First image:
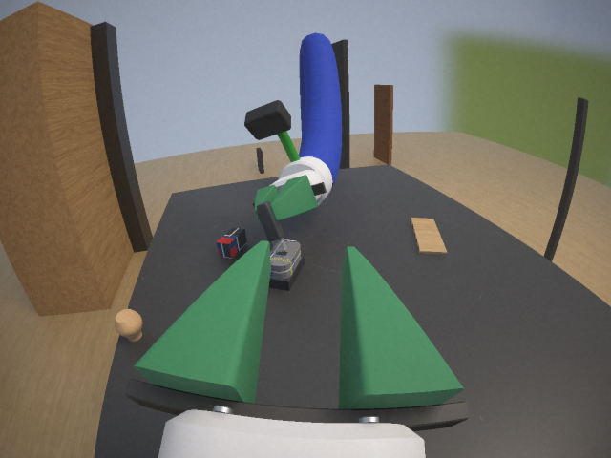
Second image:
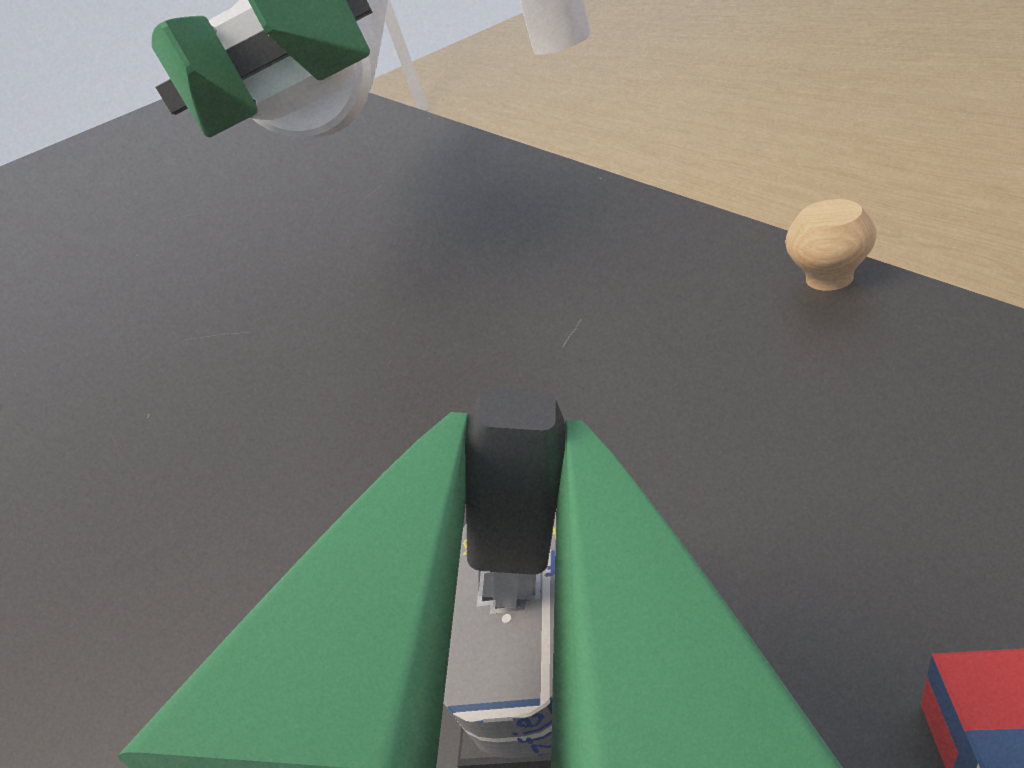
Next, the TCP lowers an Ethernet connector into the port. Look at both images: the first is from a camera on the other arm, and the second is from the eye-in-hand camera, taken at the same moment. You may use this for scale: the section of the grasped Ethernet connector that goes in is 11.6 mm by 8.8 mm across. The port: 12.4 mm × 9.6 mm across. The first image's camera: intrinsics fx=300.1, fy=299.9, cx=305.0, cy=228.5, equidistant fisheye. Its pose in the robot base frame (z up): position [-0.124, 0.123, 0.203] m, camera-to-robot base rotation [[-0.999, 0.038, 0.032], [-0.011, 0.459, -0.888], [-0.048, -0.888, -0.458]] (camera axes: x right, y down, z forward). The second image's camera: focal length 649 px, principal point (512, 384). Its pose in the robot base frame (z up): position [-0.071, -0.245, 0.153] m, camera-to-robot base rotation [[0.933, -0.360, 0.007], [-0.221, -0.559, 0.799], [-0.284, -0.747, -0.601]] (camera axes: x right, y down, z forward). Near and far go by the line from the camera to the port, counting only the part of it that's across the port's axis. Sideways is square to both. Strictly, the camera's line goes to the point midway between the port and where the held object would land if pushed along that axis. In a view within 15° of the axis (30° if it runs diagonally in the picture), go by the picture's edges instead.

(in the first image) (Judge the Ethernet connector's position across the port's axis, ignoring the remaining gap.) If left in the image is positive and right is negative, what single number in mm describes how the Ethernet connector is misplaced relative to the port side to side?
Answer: -0.7 mm
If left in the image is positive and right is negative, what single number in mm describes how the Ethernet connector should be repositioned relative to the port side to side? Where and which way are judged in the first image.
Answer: +0.7 mm
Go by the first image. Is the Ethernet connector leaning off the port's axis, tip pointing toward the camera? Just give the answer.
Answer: Yes
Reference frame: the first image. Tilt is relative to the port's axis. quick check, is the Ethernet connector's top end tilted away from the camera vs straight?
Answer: yes
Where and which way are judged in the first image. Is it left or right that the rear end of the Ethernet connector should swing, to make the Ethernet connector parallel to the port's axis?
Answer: Right
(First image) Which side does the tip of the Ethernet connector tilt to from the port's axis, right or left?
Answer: Right
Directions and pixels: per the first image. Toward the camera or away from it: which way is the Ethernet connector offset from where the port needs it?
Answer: Away
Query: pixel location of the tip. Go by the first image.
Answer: (281, 250)
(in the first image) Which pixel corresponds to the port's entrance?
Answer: (281, 253)
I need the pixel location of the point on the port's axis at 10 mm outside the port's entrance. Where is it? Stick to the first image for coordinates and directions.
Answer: (280, 245)
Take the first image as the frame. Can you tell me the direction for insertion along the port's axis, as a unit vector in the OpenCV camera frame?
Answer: [0.05, 0.89, 0.46]
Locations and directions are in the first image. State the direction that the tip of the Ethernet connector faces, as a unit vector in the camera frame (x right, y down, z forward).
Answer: [0.34, 0.90, 0.28]
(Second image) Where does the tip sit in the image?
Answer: (505, 584)
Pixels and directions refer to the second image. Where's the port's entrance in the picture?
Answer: (509, 583)
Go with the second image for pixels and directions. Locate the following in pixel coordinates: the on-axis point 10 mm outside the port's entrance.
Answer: (495, 557)
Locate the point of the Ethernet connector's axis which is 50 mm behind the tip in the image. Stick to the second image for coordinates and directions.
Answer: (515, 432)
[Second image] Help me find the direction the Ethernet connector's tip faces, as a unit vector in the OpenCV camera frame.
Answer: [-0.04, 0.72, 0.69]
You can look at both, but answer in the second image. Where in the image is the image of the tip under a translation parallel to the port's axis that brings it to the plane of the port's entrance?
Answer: (508, 590)
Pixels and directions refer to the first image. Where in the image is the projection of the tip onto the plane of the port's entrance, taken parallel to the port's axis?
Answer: (282, 252)
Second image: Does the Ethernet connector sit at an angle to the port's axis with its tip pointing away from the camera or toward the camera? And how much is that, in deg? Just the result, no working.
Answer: Away, 12°
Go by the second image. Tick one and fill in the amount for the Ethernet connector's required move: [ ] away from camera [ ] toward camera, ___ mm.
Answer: Away from camera, 1.4 mm
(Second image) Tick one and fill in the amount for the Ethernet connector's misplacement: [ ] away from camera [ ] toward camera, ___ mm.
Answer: Toward camera, 1.4 mm
